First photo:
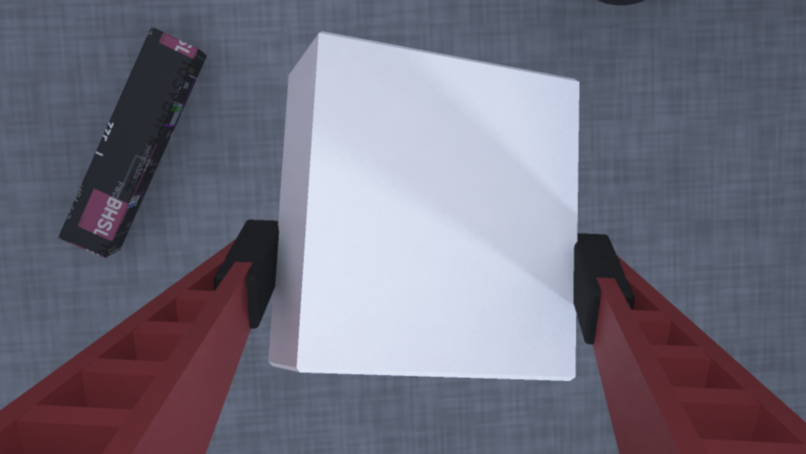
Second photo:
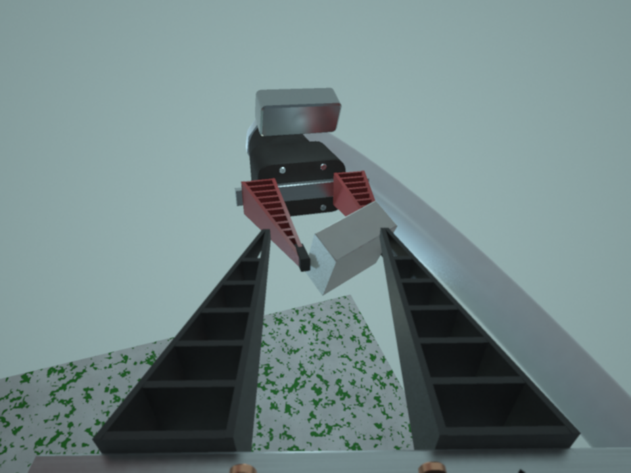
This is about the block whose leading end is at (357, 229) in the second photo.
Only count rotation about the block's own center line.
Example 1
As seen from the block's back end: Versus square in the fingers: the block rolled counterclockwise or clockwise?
Clockwise
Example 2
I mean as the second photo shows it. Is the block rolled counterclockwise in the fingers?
Yes
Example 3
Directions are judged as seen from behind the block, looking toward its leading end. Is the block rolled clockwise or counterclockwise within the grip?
Clockwise
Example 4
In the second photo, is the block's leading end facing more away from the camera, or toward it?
Toward
